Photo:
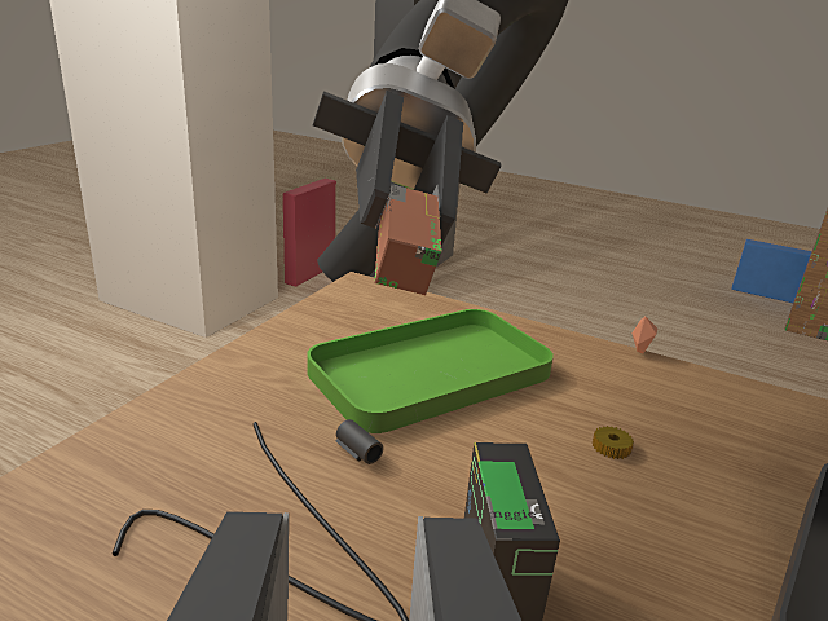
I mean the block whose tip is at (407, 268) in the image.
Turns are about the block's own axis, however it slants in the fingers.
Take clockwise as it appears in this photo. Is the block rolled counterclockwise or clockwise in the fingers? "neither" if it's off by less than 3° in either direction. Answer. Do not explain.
Counterclockwise
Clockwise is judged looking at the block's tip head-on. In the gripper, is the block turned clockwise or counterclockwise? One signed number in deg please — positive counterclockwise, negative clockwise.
6
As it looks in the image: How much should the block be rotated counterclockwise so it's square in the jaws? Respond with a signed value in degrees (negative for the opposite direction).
-6
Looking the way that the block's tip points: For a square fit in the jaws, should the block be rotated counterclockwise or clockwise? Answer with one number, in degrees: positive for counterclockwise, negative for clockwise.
6
